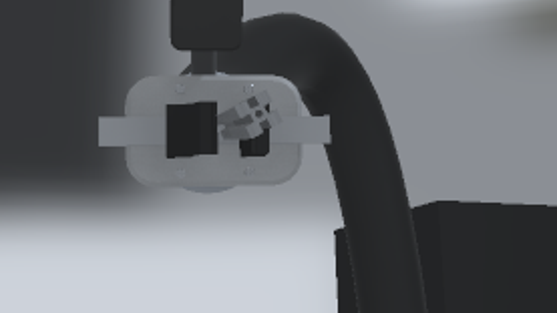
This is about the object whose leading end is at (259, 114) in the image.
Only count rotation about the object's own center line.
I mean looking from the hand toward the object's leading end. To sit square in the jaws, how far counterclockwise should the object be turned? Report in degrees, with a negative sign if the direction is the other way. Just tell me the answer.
28
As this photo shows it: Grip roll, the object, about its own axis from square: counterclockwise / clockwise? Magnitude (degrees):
Counterclockwise, 28°
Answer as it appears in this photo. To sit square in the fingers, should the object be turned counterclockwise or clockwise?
Clockwise
